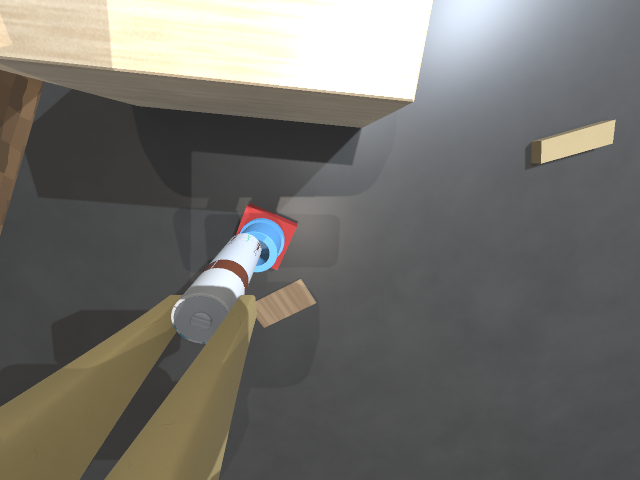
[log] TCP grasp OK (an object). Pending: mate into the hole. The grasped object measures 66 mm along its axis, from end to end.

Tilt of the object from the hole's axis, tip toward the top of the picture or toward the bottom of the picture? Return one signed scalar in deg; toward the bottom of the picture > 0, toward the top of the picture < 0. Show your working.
Tip at (244, 248)
50 mm back along its center line: (217, 294)
If it were straight, that would be at (209, 298)
The difference has a component of 3.7 px toward the top of the picture
At about 2.39 px/mm, that's 3.7 / 2.39 = 1.5 mm
Its rear end leans asin(1.5 / 50) = 2° that way, so its tip points toward the bottom of the picture
Answer: 2

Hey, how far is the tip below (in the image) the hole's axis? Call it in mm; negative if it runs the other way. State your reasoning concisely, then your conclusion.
Tip at (244, 248), hole at (255, 252)
Gap along the axis ≈ 19.9 mm
Pushed straight in, it lands at (253, 237)
Its miss has a component of 15.7 px toward the top of the picture
Scale that way ≈ 1.46 px/mm
Offset = 15.7 / 1.46 = 10.8 mm
Answer: -10.8

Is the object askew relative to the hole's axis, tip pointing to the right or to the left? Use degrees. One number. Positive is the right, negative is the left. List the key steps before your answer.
Tip at (244, 248)
50 mm back along its center line: (217, 294)
If it were straight, that would be at (209, 298)
The difference has a component of 8.4 px to the right
At about 2.75 px/mm, that's 8.4 / 2.75 = 3.1 mm
Its rear end leans asin(3.1 / 50) = 4° that way, so its tip points to the left
Answer: -4

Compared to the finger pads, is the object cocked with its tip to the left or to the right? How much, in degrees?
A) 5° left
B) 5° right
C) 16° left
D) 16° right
A

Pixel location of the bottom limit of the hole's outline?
(256, 265)

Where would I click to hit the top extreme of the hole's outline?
(253, 239)

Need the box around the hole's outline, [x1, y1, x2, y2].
[240, 239, 269, 265]

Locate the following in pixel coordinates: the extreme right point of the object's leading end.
(261, 248)

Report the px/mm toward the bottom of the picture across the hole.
1.4
